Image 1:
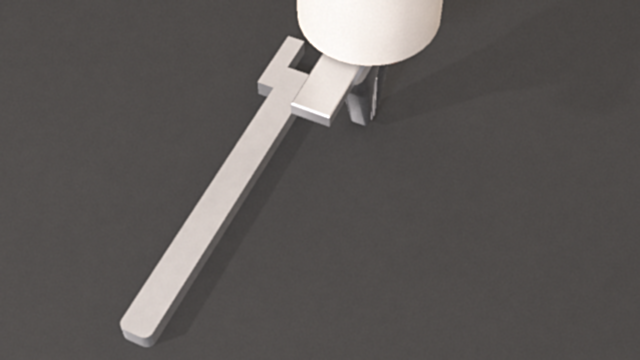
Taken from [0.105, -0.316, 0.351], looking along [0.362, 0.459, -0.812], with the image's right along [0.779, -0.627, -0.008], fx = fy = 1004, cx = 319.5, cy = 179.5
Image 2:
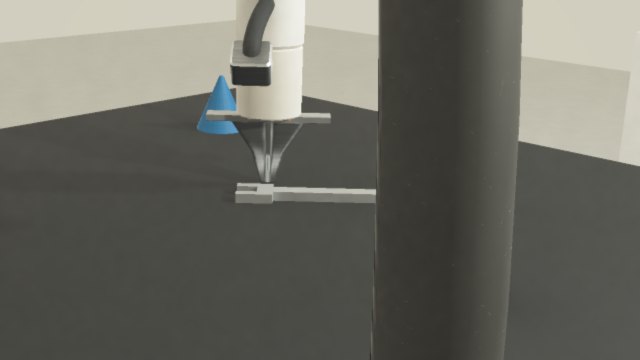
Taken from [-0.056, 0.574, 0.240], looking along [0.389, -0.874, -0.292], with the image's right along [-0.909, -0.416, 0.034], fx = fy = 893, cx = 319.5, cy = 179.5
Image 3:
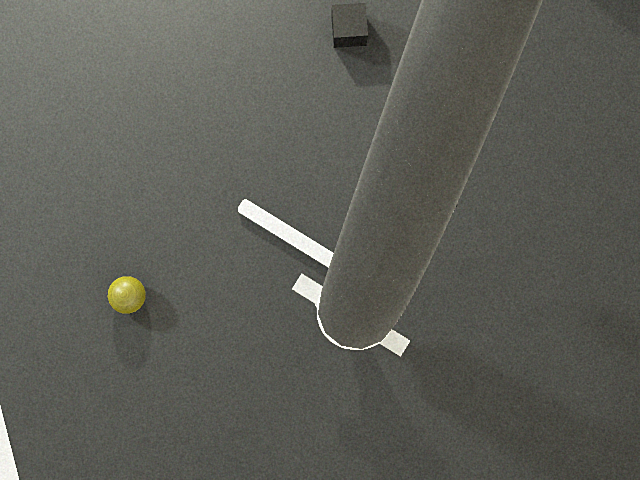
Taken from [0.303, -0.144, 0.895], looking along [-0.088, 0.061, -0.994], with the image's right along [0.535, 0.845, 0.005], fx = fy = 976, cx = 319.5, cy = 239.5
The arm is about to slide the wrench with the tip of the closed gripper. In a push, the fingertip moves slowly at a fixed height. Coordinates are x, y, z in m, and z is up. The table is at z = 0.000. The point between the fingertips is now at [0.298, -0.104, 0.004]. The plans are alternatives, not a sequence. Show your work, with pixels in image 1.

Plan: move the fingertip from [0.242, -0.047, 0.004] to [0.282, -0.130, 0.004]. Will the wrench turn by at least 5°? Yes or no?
Center of mass: [243, 167]
Path: [188, 97] to [375, 167]
Looking along the push, its line passes 0.024 m left of the center of mass.
Pushing on the left turns it clockwise.
Answer: Yes

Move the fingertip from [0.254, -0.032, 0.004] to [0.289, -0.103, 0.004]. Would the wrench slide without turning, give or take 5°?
Center of mass: [243, 167]
Path: [191, 66] to [347, 122]
Looking along the push, its line passes 0.041 m left of the center of mass.
Pushing on the left turns it clockwise.
Answer: No.

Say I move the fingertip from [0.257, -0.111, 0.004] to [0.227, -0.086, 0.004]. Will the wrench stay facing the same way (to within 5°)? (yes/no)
Center of mass: [243, 167]
Path: [303, 169] to [210, 169]
Looking along the push, its line passes 0.001 m left of the center of mass.
That leaves almost no lever to turn it.
Answer: yes

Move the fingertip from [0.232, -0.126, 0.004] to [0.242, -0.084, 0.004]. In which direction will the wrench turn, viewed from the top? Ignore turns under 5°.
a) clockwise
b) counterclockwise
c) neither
Center of mass: [243, 167]
Path: [277, 221] to [237, 148]
Looking along the push, its line passes 0.002 m right of the center of mass.
That leaves almost no lever to turn it.
Answer: c

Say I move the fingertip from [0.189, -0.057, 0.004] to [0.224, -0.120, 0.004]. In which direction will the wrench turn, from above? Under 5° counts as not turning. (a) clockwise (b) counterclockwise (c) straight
Center of mass: [243, 167]
Path: [98, 171] to [252, 223]
Looking along the push, its line passes 0.025 m right of the center of mass.
Pushing on the right turns it counterclockwise.
Answer: b
